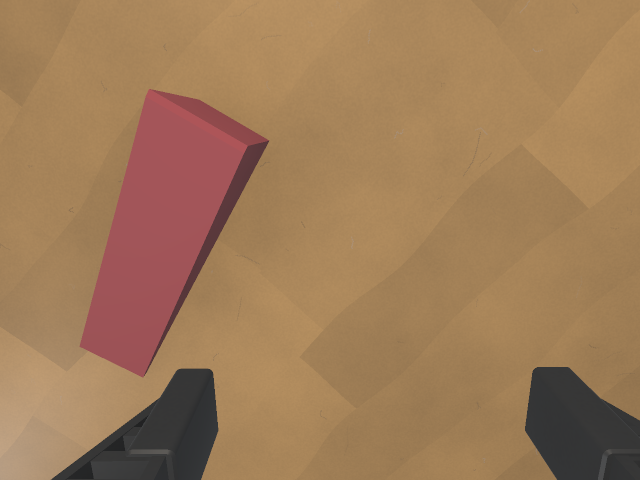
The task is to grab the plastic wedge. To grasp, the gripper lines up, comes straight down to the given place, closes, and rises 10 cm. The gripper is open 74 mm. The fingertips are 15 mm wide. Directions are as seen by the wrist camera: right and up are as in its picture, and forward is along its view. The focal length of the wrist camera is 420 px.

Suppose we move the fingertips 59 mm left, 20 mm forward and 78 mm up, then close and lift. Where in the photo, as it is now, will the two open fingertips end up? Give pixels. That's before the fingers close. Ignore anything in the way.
[29, 101] and [286, 97]

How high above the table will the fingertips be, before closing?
17 mm

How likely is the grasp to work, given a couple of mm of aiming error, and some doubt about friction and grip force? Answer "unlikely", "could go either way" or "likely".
unlikely

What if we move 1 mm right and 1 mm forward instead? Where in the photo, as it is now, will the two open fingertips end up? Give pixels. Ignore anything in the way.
[223, 399] and [532, 398]
